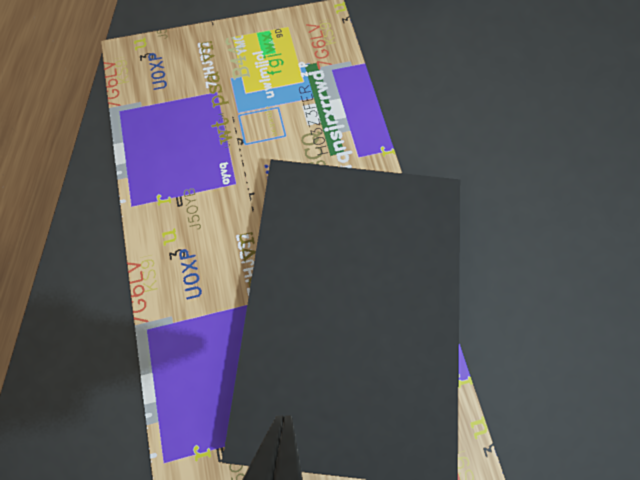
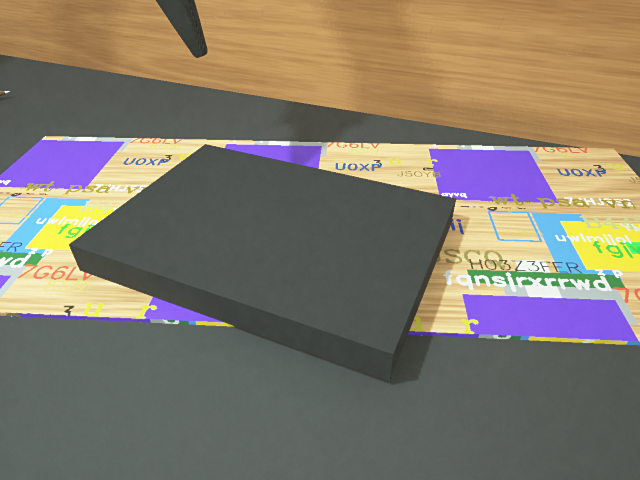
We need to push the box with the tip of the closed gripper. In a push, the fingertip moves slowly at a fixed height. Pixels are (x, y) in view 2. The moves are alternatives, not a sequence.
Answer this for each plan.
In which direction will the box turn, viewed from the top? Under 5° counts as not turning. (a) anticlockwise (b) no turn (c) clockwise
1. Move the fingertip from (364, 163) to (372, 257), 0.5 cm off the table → c
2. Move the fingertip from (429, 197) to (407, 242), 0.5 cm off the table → c
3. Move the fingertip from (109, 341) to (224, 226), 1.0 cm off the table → c
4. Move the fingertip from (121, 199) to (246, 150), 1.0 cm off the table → c
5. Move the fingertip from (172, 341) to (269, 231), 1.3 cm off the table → b
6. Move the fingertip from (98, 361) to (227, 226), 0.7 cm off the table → c
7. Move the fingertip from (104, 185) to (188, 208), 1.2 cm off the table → b
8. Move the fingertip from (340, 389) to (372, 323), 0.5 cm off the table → a
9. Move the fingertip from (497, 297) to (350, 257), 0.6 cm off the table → b
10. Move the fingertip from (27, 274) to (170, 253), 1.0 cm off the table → c
